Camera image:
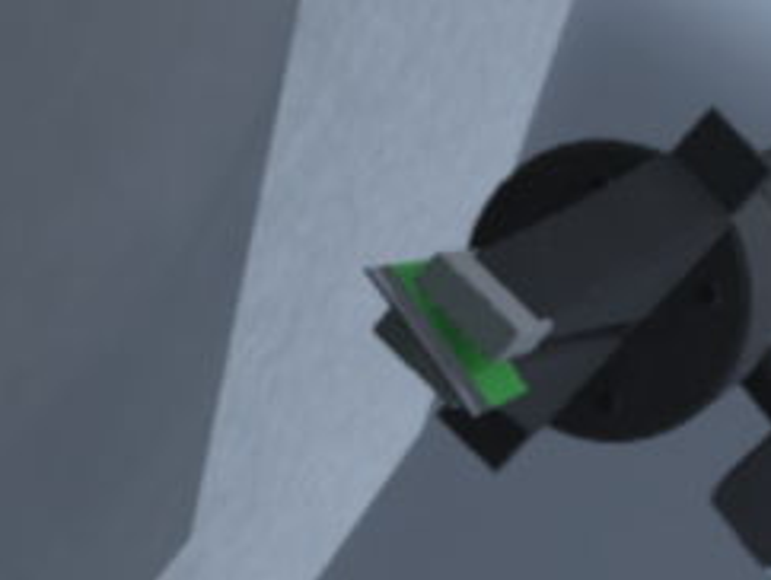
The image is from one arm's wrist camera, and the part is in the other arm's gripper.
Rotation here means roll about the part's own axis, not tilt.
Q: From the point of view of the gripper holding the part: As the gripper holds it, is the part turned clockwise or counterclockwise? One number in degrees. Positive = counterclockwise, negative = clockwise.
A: 11
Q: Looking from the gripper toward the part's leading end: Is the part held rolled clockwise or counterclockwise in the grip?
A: Counterclockwise
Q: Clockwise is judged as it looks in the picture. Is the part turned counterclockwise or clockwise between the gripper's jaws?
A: Clockwise
